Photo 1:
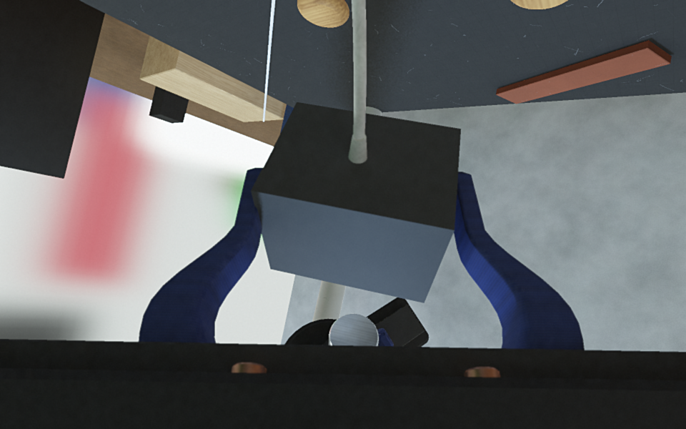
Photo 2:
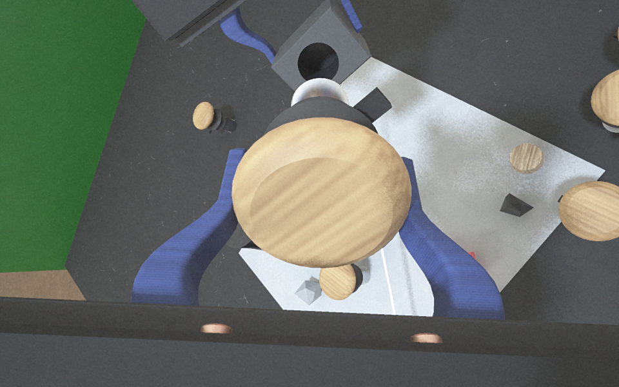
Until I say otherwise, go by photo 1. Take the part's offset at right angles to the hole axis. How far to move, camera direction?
3.9 mm away from the camera.

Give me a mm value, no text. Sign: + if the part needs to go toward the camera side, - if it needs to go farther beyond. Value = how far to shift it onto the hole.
-3.9

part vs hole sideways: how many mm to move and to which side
3.6 mm, left

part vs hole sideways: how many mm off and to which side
3.6 mm, right

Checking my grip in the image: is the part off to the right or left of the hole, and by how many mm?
Right, 3.6 mm
